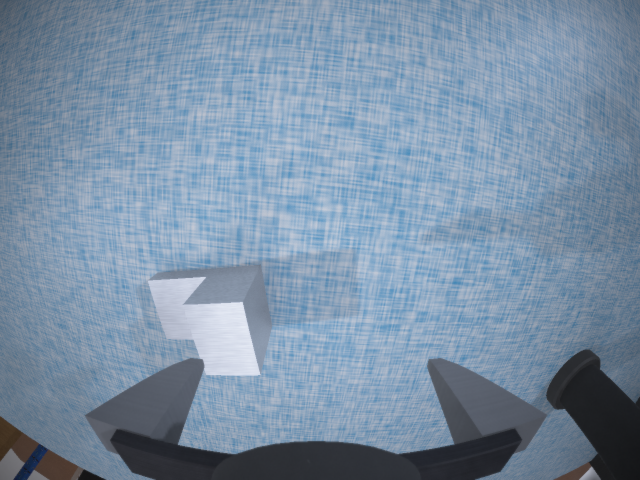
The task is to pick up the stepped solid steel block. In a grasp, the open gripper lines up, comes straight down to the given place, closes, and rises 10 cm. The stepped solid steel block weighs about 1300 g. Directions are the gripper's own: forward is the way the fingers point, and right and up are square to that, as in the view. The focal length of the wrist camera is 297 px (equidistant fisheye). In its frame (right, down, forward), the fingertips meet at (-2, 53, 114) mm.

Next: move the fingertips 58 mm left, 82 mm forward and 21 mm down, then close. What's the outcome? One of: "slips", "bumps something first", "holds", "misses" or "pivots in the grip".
holds

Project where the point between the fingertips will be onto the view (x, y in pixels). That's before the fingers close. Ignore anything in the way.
(232, 312)

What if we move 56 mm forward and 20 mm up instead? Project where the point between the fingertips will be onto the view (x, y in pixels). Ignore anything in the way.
(315, 273)

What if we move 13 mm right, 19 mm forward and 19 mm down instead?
(341, 372)

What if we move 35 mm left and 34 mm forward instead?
(248, 323)

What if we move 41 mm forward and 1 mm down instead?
(315, 320)

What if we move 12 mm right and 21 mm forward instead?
(341, 339)

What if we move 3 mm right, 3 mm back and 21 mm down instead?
(322, 407)

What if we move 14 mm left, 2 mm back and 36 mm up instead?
(276, 291)

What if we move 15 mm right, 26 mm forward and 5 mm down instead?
(347, 342)
